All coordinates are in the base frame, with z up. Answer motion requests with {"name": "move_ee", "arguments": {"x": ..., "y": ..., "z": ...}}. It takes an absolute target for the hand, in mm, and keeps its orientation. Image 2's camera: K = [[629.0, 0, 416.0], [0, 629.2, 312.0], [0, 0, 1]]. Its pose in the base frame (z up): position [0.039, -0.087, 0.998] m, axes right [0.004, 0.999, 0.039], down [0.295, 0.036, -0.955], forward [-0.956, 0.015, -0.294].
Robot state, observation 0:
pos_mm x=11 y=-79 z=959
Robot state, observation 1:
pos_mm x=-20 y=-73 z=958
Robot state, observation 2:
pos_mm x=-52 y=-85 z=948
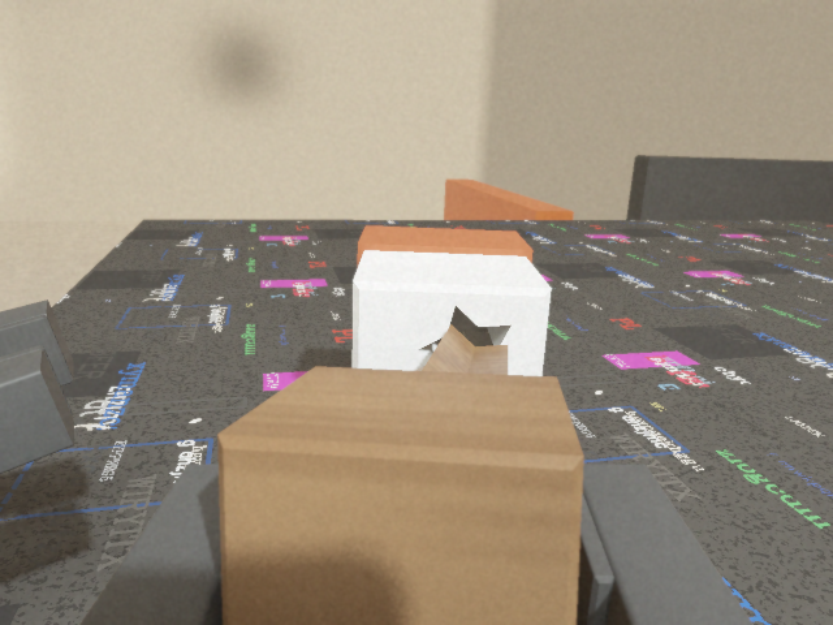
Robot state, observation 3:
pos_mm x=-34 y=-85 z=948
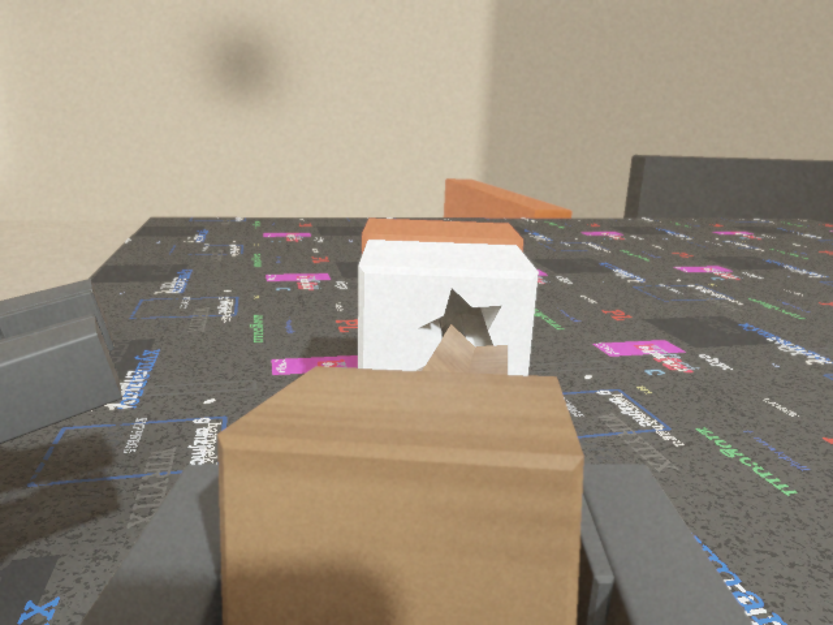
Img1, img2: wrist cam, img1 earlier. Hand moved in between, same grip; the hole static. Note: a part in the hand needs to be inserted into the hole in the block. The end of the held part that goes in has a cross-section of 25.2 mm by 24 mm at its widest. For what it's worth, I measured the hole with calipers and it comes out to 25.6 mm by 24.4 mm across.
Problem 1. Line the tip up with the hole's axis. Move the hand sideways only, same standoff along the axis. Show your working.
Now at x=-34 y=-85 z=948
Move by x=0 y=1 z=4
x: -34 + 0 = -34
y: -85 + 1 = -84
z: 948 + 4 = 952
Final answer: {"name": "move_ee", "arguments": {"x": -34, "y": -84, "z": 952}}
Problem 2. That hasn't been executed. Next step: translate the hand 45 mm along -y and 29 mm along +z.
{"name": "move_ee", "arguments": {"x": -34, "y": -130, "z": 977}}
